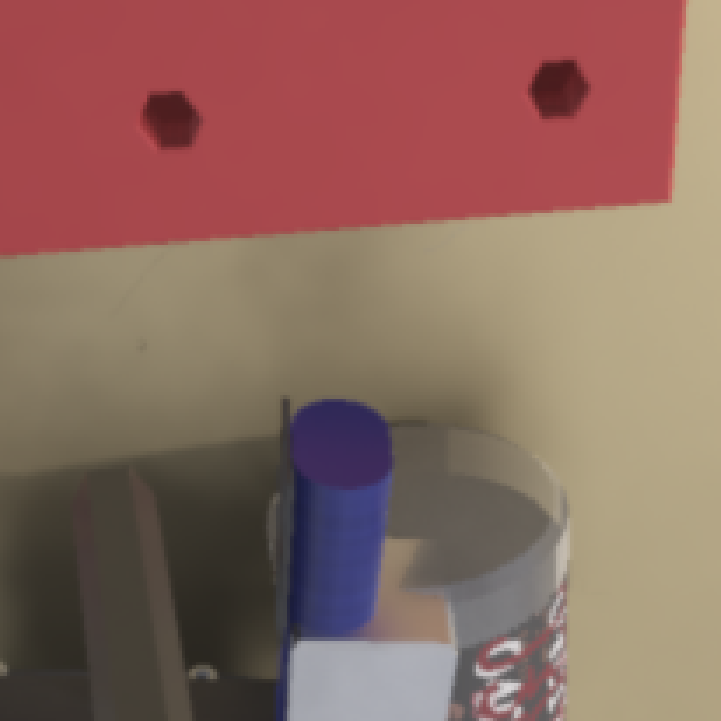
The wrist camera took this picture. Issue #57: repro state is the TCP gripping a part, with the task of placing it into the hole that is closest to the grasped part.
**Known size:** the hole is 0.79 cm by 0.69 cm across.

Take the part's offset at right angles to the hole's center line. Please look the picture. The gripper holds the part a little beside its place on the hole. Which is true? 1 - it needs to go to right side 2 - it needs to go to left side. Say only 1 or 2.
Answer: 1

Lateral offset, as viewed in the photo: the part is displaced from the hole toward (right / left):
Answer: Left

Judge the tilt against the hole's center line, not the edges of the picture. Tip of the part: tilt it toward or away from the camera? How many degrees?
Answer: Toward, 3°

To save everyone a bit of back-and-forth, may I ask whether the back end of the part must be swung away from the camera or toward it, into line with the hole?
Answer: Away

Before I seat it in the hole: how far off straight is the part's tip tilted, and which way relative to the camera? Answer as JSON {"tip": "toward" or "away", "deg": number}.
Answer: {"tip": "away", "deg": 3}

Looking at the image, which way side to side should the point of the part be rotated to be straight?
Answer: Right
